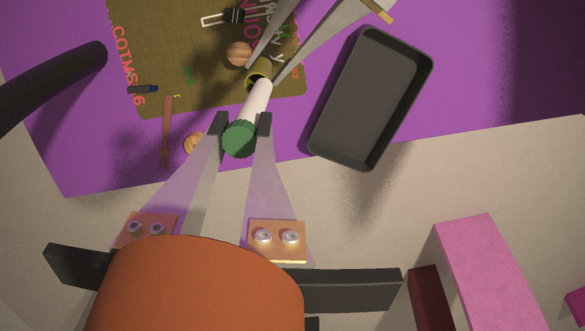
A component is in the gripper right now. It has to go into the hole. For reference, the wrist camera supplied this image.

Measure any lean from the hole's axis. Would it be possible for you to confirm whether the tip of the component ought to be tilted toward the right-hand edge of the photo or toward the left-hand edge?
It ought to be tilted toward the left-hand edge.
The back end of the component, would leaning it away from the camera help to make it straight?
Yes
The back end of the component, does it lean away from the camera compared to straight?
No
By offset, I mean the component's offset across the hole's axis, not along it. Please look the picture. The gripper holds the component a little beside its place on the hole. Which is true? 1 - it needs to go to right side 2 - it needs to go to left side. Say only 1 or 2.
2
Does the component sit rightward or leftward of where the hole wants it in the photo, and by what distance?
Rightward, 5.7 mm
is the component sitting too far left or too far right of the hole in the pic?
too far right
